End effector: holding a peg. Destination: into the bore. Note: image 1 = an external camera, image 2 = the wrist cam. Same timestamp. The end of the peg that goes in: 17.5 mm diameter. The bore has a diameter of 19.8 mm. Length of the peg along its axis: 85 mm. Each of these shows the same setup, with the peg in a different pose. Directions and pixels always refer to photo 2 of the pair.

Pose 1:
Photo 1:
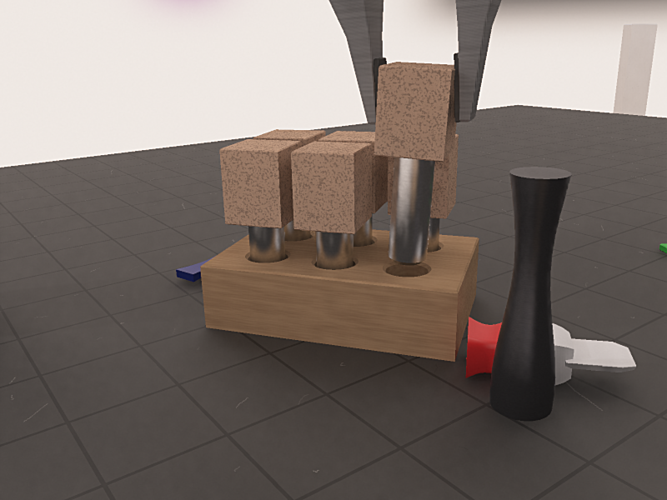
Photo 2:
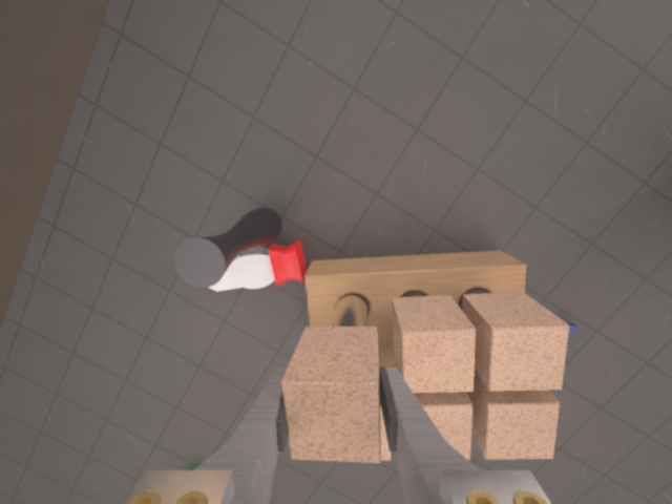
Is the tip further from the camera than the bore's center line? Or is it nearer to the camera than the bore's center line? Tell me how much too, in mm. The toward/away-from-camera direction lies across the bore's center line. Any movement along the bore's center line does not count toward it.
Nearer, 2.9 mm
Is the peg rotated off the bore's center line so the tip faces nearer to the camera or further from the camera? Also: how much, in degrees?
0°
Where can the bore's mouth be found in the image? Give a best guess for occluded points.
(353, 309)
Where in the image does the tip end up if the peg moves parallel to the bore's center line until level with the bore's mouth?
(351, 305)
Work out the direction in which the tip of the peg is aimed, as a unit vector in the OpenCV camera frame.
[0.11, -0.25, 0.96]
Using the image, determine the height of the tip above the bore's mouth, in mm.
5.2 mm

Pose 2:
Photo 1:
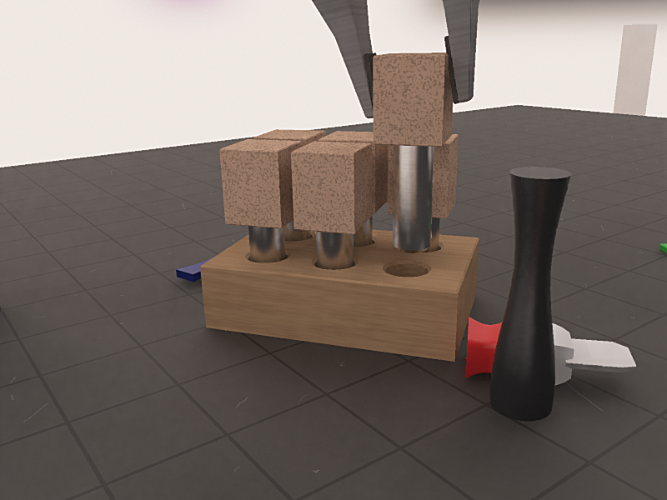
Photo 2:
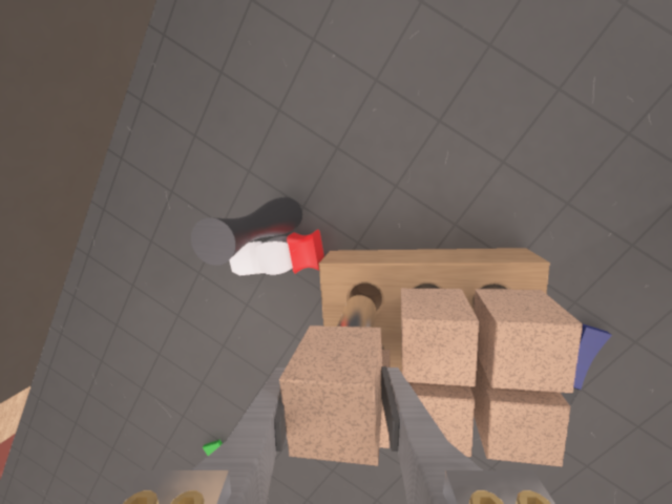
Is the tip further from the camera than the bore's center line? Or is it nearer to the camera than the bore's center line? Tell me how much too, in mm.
Further, 2.1 mm
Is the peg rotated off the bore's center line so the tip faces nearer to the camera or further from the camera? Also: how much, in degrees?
0°
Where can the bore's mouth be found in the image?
(365, 299)
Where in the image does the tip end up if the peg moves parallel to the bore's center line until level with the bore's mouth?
(362, 302)
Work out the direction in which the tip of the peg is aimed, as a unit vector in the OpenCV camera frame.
[0.19, -0.25, 0.95]
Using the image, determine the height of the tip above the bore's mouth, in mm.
9.3 mm

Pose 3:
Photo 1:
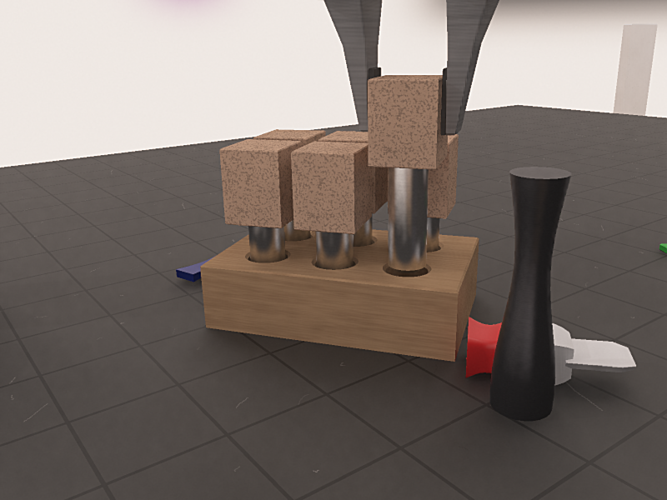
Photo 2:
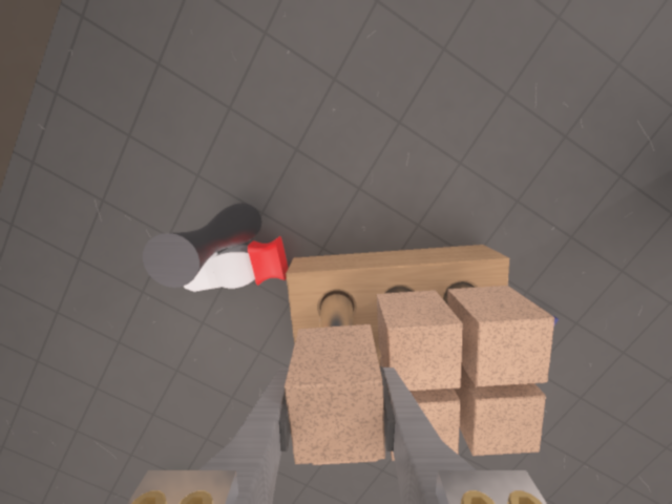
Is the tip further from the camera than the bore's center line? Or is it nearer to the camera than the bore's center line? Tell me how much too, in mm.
0.0 mm
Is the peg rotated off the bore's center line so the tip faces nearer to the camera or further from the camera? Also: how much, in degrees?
0°
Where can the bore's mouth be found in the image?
(336, 307)
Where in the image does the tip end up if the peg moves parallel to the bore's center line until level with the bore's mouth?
(336, 307)
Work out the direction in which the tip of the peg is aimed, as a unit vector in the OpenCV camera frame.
[0.00, -0.26, 0.97]
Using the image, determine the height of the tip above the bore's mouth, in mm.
0.1 mm

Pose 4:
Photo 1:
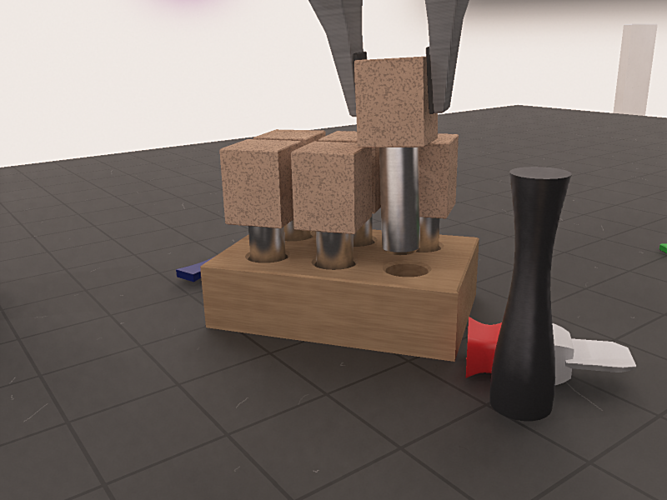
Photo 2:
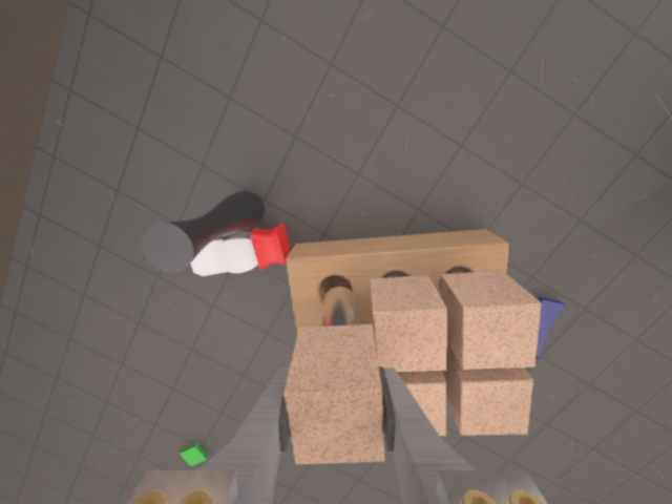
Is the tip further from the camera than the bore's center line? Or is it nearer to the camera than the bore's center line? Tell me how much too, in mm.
Further, 0.7 mm
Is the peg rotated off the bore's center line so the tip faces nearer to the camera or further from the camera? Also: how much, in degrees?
Nearer, 1°
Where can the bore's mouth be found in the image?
(335, 291)
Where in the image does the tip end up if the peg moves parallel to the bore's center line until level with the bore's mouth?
(340, 293)
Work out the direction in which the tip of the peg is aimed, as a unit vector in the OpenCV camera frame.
[0.02, -0.34, 0.94]
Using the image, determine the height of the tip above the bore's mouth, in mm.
7.7 mm
